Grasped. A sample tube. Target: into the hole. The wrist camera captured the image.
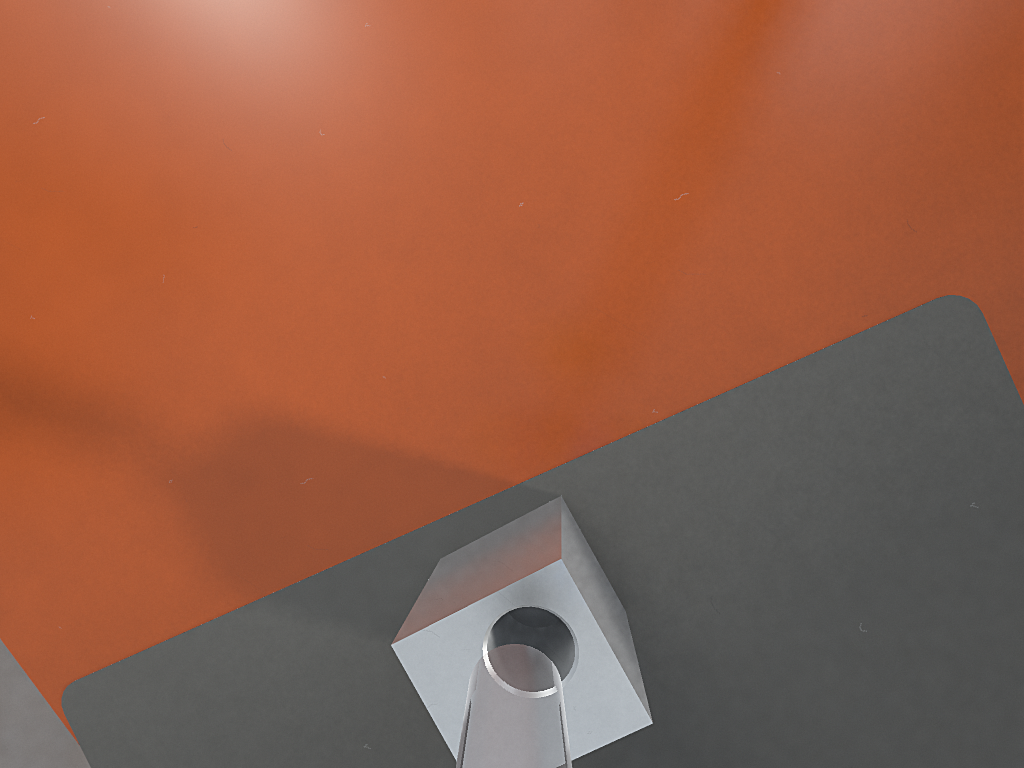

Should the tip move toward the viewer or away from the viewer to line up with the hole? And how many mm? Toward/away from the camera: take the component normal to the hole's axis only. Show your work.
Tip at (515, 686), hole at (530, 651)
Gap along the axis ≈ 20.9 mm
Pushed straight in, it lands at (521, 639)
Its miss has a component of 10.9 px toward the viewer
Scale that way ≈ 3.62 px/mm
Offset = 10.9 / 3.62 = 3.0 mm
So: 3.0 mm away
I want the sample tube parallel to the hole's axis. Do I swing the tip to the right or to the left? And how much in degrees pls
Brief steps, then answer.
Tip at (515, 686)
20 mm back along its center line: (514, 748)
If it were straight, that would be at (506, 749)
The difference has a component of 7.4 px to the right
At about 5.21 px/mm, that's 7.4 / 5.21 = 1.4 mm
Its rear end leans asin(1.4 / 20) = 4° that way, so its tip points to the left
So: 4° right
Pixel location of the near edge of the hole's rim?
(535, 609)
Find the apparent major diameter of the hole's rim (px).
90
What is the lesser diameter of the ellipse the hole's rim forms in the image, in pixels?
84
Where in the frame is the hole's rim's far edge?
(525, 693)
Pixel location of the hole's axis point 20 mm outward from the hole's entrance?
(525, 698)
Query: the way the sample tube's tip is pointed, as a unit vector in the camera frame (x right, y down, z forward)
[0.02, -0.06, 1.00]
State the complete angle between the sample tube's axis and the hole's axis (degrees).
4
